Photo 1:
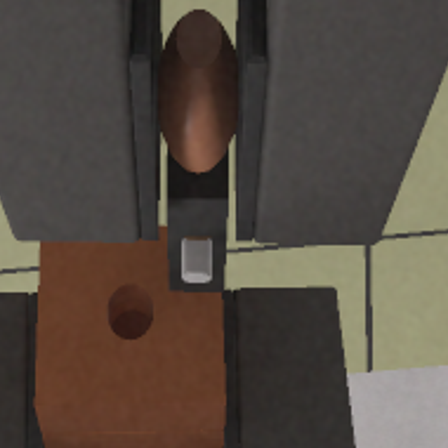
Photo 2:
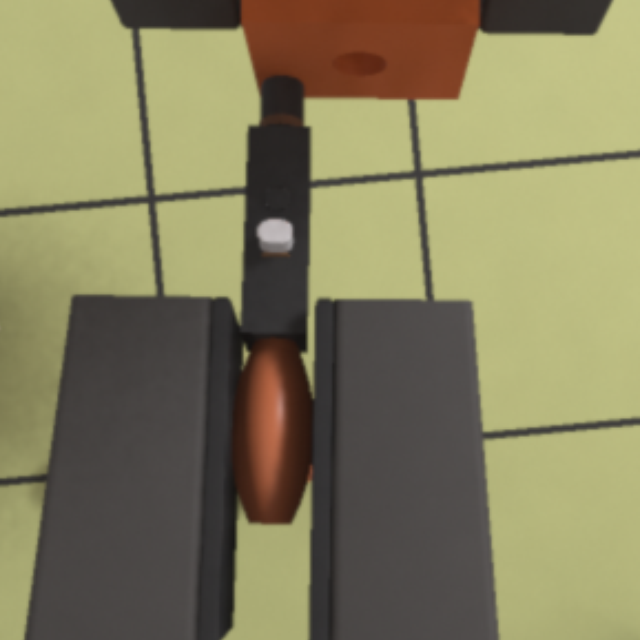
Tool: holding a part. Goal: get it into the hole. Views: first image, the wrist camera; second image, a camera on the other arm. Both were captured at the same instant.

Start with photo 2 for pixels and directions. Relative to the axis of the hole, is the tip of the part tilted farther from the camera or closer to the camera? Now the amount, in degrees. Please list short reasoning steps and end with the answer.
If it were straight, the part would be seen about 73° from end-on
It's seen about 70° from end-on
Its tail end leans 73 - 70 = 3° closer to the camera, so its tip points farther from the camera
So: Farther, 3°

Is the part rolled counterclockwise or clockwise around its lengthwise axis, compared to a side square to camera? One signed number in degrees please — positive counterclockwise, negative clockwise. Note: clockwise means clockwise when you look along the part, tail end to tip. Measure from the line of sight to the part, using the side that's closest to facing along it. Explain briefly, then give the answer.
Across its tip, its midline runs from [261, 85] to [304, 86]
Square to the camera, that would run from [261, 84] to [304, 86]
So it's rolled about 2° counterclockwise
So: +2

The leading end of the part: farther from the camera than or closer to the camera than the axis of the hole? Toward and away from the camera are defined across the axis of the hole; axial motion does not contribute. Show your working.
Photo 2: tip at [282, 85], hole at [359, 64]
Photo 1: tip at [196, 268], hole at [130, 311]
Let g be the gap along the axis, d the offset away from photo 2's camera, and s the offset to the right in photo 2
s ≈ -5.8 mm
In photo 2 it looks 1.7 mm out along the axis: 0.95 g + 0.32 d + 0.01 s = 1.7
In photo 1 it looks 3.4 mm out along the axis: 0.48 g + 0.87 d + 0.09 s = 3.4
Solving: g = 0.4 mm, d = 4.3 mm
So: Farther

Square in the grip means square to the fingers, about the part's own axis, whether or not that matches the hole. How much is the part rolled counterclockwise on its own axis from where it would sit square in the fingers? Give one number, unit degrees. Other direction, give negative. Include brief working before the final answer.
Across its tip, its midline runs from [261, 85] to [304, 86]
Square in the fingers, that would run from [261, 85] to [304, 86]
So it's rolled about 0°
So: 0

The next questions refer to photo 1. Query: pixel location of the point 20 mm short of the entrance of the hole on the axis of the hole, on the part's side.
[119, 183]

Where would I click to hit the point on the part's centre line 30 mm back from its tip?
[198, 63]

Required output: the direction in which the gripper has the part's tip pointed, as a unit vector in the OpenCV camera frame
[-0.02, 0.40, 0.92]

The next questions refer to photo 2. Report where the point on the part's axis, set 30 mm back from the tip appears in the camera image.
[271, 483]

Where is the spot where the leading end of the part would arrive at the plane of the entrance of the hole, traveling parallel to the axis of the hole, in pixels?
[283, 79]

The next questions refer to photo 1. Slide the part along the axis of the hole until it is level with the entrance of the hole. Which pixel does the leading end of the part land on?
[196, 270]

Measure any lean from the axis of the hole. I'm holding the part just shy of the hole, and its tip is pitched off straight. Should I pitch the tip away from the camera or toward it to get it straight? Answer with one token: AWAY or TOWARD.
TOWARD

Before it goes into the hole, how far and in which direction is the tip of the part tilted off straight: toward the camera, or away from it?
3° away from the camera
